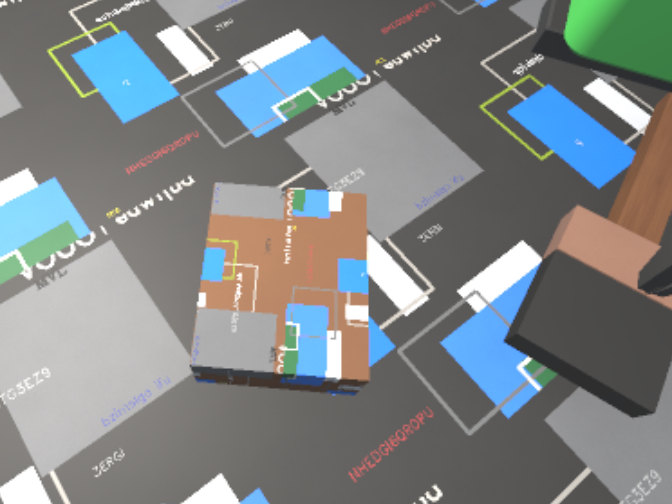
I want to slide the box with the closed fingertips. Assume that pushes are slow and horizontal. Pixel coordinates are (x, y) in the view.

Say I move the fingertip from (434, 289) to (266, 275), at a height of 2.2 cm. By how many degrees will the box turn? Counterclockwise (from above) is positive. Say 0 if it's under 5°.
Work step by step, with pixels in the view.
In the view, it goes mostly left.
The center of mass is at (282, 286). Projected to the push's height, it's at (284, 278).
The push's line passes through the center of mass.
Pushing left, through the center of mass, slides it with almost no turn.
Answer: 0
